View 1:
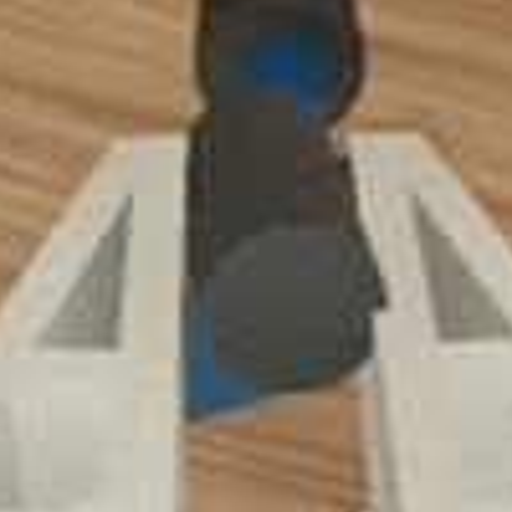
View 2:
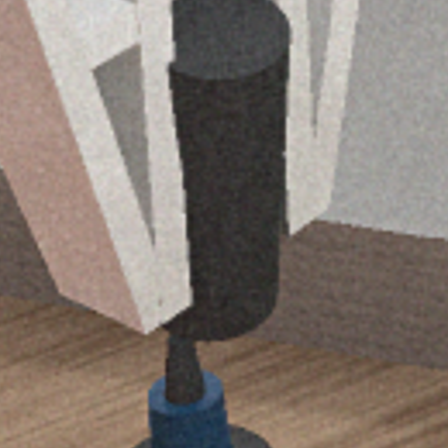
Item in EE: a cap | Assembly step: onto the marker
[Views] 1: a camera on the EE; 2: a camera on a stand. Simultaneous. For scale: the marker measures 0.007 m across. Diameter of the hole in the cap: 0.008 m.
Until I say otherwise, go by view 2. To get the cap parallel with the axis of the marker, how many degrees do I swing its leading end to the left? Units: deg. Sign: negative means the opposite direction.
-5

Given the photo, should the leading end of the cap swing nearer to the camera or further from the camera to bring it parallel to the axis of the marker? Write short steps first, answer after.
If it were straight, the cap would be seen about 54° from end-on
It's seen about 43° from end-on
Its rear end leans 54 - 43 = 11° nearer to the camera, so its leading end points further from the camera
Answer: nearer

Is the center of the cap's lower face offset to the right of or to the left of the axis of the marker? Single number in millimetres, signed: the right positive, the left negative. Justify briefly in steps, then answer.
Leading end at (212, 296), marker at (179, 339)
Gap along the axis ≈ 3.8 mm
Pushed straight on, it lands at (215, 332)
Its miss has a component of 36.2 px to the right
Scale that way ≈ 12.16 px/mm
Offset = 36.2 / 12.16 = 3.0 mm
Answer: 3.0
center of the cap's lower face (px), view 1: (256, 157)
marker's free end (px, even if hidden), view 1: (286, 153)
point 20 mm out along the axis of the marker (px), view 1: (296, 296)
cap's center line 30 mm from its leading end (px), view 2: (220, 33)
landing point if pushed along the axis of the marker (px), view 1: (255, 132)
